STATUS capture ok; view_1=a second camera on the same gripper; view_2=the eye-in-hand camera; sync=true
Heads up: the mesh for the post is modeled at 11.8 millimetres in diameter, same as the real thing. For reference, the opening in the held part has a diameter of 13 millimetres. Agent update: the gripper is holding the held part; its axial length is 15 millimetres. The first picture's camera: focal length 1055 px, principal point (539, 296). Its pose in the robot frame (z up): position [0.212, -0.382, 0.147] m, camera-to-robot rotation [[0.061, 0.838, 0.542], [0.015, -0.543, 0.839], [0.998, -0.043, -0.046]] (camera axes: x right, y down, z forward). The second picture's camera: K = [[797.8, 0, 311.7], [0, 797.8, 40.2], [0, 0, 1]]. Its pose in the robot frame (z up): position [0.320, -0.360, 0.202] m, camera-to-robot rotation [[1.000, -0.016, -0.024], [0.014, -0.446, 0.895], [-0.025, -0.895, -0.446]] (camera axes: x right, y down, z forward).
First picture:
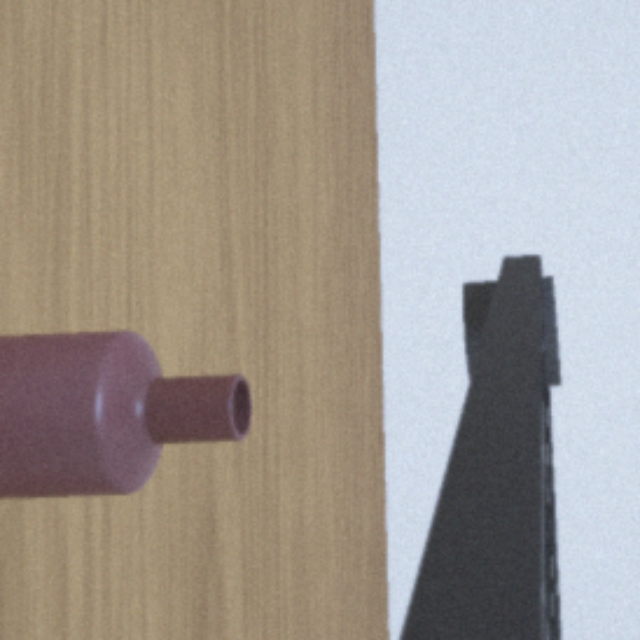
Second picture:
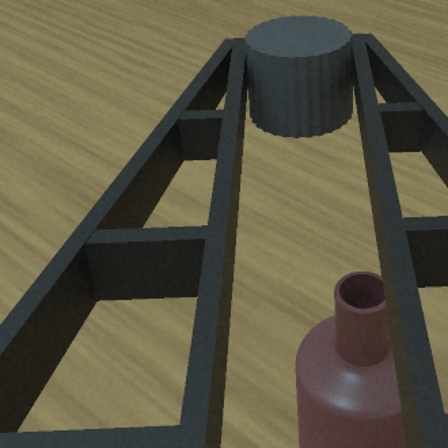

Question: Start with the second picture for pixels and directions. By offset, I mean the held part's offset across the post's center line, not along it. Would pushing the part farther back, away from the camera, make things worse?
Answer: Yes
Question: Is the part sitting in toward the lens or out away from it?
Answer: out
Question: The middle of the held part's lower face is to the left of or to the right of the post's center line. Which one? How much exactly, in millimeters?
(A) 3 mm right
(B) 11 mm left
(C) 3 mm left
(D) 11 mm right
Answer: B
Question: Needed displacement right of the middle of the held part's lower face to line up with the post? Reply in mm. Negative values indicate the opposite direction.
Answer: 11
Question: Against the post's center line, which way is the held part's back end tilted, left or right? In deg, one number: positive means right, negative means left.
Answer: -0.3
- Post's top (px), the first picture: (241, 407)
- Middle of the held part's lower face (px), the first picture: (468, 337)
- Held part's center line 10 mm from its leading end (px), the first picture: (526, 332)
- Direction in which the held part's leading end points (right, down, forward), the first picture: [-1.00, 0.08, 0.00]
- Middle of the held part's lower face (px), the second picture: (301, 111)
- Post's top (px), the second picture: (363, 290)
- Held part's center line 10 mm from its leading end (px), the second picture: (299, 62)
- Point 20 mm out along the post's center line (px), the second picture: (363, 211)
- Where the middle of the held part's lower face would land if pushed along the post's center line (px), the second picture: (307, 282)
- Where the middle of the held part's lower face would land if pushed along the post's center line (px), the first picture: (231, 347)
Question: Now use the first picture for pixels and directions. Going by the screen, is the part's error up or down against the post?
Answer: The error is up on the screen.
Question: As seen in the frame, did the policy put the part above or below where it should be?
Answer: Above
